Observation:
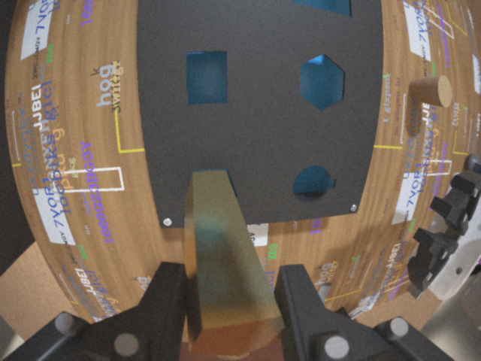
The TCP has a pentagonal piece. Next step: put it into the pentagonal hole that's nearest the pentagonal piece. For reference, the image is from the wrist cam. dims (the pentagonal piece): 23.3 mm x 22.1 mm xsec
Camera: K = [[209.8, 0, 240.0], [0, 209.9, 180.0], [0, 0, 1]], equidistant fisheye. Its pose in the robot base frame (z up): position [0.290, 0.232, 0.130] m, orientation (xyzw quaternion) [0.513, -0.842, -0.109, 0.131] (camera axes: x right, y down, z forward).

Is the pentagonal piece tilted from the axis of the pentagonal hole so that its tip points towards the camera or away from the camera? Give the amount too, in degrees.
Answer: 0°
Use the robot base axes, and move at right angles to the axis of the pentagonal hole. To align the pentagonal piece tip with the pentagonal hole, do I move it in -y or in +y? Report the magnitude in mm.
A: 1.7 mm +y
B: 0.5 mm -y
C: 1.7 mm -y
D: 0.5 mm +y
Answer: A
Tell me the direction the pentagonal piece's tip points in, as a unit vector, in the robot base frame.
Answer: [0.16, 0.03, -0.99]
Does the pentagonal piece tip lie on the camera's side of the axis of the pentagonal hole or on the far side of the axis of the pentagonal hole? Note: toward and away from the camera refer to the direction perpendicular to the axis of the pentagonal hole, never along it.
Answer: Camera's side
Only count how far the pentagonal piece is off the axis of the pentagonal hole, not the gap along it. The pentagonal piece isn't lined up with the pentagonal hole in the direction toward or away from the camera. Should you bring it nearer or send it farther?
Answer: Farther
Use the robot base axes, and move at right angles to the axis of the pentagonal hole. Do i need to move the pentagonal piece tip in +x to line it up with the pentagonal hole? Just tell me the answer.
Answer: No
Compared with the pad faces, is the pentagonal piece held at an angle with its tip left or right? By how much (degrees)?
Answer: 11° left
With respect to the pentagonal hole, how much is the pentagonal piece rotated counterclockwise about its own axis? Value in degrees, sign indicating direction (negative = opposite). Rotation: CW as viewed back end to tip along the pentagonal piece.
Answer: -2
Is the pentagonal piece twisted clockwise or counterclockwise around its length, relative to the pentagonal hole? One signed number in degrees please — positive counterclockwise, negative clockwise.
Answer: -2
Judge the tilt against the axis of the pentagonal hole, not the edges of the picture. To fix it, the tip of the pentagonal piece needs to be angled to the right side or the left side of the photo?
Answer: It needs to be angled to the right side.
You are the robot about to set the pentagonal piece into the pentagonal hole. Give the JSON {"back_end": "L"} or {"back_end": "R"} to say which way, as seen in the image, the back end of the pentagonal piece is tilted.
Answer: {"back_end": "R"}
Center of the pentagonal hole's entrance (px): (211, 190)
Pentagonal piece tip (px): (209, 191)
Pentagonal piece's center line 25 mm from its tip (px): (215, 225)
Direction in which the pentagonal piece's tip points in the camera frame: [-0.21, -0.43, 0.88]
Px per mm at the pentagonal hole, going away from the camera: 1.8
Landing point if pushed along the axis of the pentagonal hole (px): (210, 182)
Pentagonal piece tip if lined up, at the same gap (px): (211, 199)
